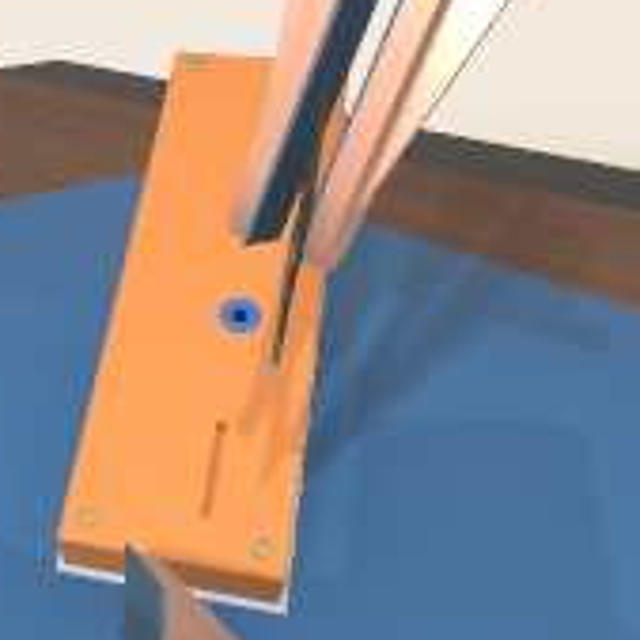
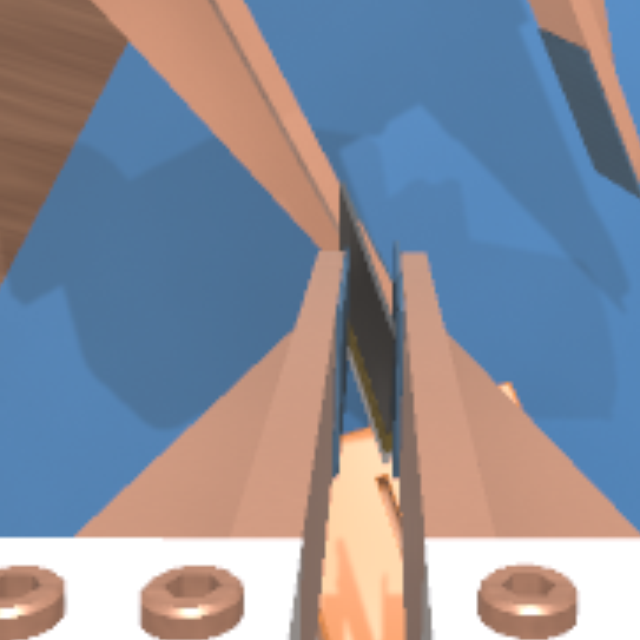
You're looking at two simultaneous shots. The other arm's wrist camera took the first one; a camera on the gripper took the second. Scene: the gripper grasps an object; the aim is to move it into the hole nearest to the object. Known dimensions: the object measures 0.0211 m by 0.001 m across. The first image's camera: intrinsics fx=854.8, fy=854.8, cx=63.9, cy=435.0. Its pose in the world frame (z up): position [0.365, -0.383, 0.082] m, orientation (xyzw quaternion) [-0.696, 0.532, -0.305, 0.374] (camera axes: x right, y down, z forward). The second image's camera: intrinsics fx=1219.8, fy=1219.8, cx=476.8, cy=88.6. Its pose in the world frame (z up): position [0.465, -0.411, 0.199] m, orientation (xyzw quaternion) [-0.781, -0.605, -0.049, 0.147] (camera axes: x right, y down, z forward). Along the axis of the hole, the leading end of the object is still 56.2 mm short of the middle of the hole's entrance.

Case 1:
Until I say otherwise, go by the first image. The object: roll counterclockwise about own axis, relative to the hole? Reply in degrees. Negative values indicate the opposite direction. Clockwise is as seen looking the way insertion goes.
0
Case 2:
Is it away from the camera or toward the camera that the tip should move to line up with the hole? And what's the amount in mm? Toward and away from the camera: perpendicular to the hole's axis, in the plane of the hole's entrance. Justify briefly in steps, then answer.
The first image: tip at (280,319), hole at (214,467)
The second image: tip at (363,391), hole at (401,534)
Let g be the gap along the axis, d the offset away from the first image's camera, and s the offset to the right in the first image
s ≈ 7.0 mm
In the first image it looks 22.5 mm out along the axis: 0.42 g + 0.91 d - 0.04 s = 22.5
In the second image it looks 17.8 mm out along the axis: 0.35 g - 0.86 d - 0.37 s = 17.8
Solving: g = 56.1 mm, d = -0.9 mm
Final answer: 0.9 mm away
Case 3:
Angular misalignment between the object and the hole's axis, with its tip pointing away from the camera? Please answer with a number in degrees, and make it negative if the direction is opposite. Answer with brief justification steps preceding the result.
If it were straight, the object would be seen about 35° from end-on
It's seen about 37° from end-on
Its back end leans 37 - 35 = 2° away from the camera, so its tip points toward the camera
Final answer: -2
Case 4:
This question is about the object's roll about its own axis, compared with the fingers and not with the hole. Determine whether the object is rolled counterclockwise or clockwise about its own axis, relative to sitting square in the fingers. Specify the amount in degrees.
19 deg counterclockwise
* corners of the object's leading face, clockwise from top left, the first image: (285,263), (292,264), (275,380), (267,379)
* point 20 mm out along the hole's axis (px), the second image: (405,488)
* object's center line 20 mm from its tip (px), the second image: (365,322)
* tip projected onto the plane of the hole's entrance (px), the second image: (360,543)
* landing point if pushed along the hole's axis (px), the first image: (248,477)
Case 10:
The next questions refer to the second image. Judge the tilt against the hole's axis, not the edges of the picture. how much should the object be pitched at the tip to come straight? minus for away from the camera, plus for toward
+2°
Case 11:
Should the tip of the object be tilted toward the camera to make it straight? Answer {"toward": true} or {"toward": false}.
{"toward": true}
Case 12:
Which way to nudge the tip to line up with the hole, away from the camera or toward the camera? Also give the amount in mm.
1.7 mm away
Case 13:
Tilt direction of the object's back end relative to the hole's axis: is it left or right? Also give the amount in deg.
1 deg right
